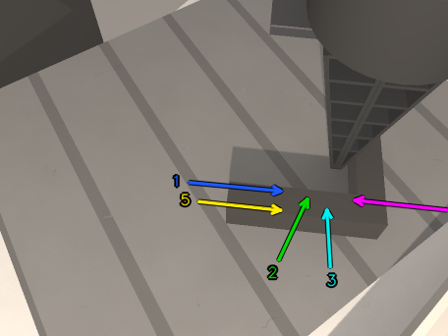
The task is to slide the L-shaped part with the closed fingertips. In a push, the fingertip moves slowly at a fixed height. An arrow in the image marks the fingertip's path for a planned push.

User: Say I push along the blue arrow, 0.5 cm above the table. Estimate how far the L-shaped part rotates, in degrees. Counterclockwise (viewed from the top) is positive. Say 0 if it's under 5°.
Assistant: 0
